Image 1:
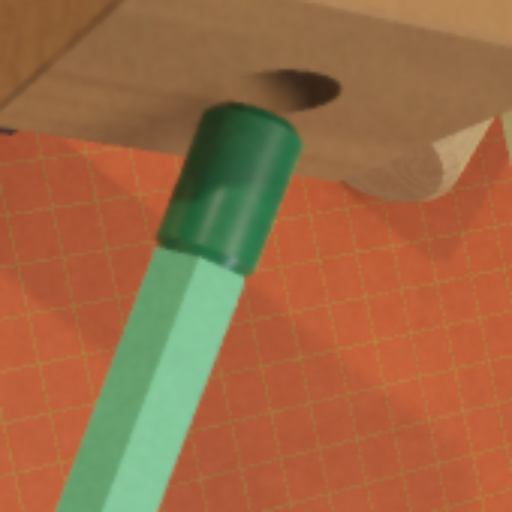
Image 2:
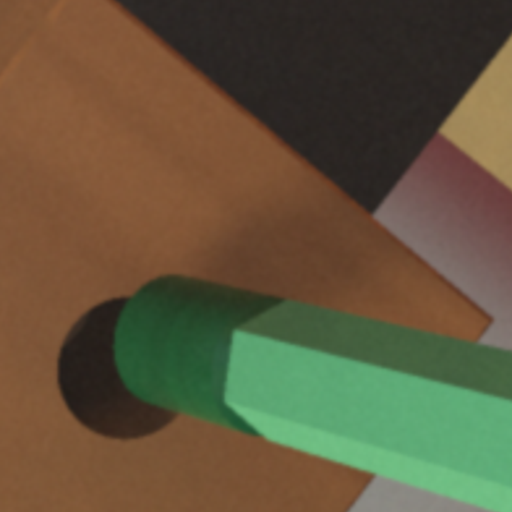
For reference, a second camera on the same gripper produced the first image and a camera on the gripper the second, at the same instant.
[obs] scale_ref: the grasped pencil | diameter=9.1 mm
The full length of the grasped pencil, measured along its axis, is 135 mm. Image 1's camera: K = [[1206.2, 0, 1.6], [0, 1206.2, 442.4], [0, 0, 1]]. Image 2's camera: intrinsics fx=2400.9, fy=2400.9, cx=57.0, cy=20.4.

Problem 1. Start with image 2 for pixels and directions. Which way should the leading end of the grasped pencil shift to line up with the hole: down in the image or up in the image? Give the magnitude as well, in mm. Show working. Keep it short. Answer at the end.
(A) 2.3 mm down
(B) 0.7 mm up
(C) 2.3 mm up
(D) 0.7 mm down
Leading end at [161, 337], hole at [127, 368]
Gap along the axis ≈ 1.3 mm
Pushed straight in, it lands at [156, 334]
Its miss has a component of 32.5 px up in the image
Scale that way ≈ 14.21 px/mm
Offset = 32.5 / 14.21 = 2.3 mm
Answer: A

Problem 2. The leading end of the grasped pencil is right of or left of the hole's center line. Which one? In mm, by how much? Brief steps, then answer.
Leading end at [161, 337], hole at [127, 368]
Gap along the axis ≈ 1.3 mm
Pushed straight in, it lands at [156, 334]
Its miss has a component of 29.1 px right
Scale that way ≈ 13.89 px/mm
Offset = 29.1 / 13.89 = 2.1 mm
Answer: 2.1 mm right

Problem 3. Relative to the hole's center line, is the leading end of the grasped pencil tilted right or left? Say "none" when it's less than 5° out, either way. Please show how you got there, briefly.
Leading end at [161, 337]
30 mm back along its center line: [446, 415]
If it were straight, that would be at [293, 426]
The difference has a component of 163.0 px right
At about 16.39 px/mm, that's 163.0 / 16.39 = 9.9 mm
Its tail end leans asin(9.9 / 30) = 19° that way, so its leading end points left
Answer: left

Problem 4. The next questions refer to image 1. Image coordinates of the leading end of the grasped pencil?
[256, 119]

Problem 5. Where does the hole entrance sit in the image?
[279, 92]

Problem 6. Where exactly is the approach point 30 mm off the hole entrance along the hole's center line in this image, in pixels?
[269, 450]

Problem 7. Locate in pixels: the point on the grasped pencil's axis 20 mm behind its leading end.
[173, 337]

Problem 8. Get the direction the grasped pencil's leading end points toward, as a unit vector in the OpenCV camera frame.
[0.35, -0.93, -0.04]

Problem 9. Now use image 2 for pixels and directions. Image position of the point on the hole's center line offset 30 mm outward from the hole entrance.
[251, 462]

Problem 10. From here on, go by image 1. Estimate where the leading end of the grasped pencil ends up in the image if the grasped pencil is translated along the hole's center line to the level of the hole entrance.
[257, 104]
